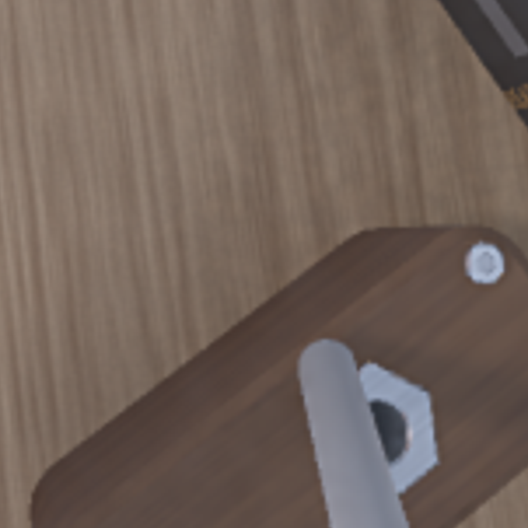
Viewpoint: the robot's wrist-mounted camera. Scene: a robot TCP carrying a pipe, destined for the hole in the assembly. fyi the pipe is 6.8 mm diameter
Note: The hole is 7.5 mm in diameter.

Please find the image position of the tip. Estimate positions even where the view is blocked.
(326, 368)

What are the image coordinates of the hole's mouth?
(378, 434)

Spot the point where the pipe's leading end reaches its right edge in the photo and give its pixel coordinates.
(355, 369)

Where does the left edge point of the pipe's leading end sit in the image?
(298, 367)

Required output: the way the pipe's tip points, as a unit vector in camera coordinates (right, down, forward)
[0.00, 0.00, 1.00]

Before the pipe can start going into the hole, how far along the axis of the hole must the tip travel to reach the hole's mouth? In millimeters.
Can't tell exactly when looking along the axis: roughly 0 to 14 mm. A look from the side would help.

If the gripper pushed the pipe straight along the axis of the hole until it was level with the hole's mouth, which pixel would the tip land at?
(321, 366)

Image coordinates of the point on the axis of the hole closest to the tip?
(384, 436)

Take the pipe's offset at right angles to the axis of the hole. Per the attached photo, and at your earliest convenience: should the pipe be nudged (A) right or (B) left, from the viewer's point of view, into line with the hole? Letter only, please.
A

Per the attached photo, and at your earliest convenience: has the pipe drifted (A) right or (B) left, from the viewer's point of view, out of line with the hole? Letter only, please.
B

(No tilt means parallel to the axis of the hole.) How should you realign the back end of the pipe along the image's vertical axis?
Tilt it up

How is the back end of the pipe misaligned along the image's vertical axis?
Tilted down

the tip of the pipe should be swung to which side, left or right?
left

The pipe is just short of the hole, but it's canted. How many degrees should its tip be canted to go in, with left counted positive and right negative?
+7.2°

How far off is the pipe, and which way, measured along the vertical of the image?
8 mm toward the top

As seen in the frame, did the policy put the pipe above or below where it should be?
Above
